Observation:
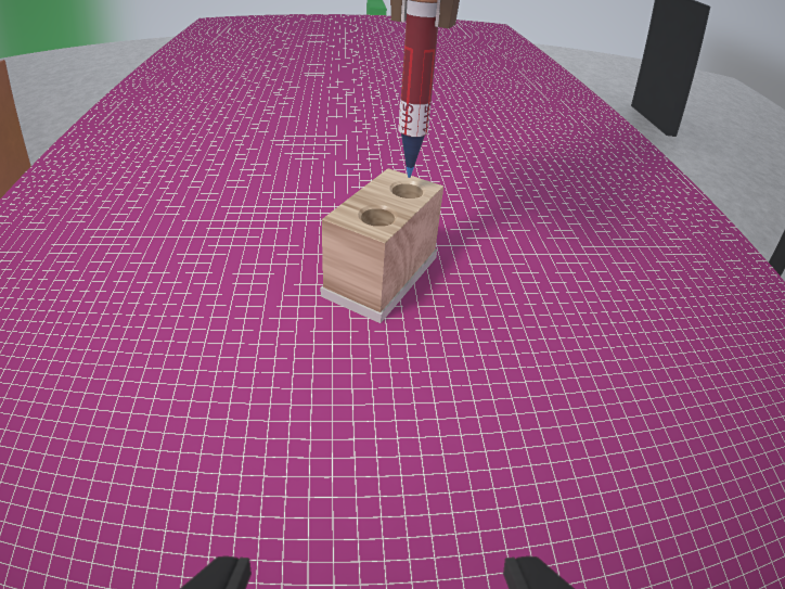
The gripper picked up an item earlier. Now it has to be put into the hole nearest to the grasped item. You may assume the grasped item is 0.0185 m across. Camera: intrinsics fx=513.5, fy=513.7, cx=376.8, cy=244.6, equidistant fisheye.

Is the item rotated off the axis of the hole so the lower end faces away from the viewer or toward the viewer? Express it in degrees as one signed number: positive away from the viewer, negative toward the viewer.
-0.2

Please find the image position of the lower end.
(409,177)

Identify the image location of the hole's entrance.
(407,189)

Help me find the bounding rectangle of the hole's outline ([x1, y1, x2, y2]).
[392, 181, 423, 197]

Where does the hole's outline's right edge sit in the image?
(423,190)

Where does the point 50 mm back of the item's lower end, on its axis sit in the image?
(415,104)

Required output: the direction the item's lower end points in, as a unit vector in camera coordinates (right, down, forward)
[-0.05, 0.81, 0.58]

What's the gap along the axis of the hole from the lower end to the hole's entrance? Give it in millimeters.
9.2 mm

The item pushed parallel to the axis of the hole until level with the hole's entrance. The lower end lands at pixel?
(408,189)

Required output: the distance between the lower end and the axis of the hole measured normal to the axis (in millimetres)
0.4 mm
